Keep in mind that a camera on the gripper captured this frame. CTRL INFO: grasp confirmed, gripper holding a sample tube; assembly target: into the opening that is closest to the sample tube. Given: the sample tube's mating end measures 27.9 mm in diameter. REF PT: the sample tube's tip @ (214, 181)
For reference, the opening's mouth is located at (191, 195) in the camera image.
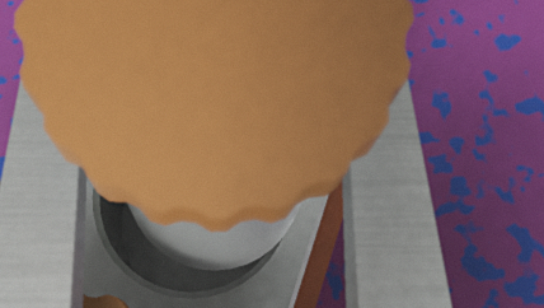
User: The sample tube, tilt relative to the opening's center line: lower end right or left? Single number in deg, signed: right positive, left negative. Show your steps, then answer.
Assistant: Lower end at (214, 181)
50 mm back along its center line: (214, 102)
If it were straight, that would be at (205, 104)
The difference has a component of 9.3 px right
At about 8.72 px/mm, that's 9.3 / 8.72 = 1.1 mm
Its back end leans asin(1.1 / 50) = 1° that way, so its lower end points left
=> -1

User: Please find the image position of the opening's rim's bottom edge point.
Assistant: (190, 291)

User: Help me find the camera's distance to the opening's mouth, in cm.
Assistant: 17.7 cm

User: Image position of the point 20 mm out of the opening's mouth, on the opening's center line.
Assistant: (186, 173)

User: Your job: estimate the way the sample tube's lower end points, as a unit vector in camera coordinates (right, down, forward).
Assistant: [-0.01, 0.35, 0.94]

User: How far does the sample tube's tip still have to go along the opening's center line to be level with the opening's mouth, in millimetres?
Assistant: Can't tell exactly from nearly end-on: probably 0 to 16 mm. A side view would settle it.

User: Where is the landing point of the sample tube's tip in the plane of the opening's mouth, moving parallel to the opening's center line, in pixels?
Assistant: (216, 193)

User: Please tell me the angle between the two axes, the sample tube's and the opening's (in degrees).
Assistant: 1°
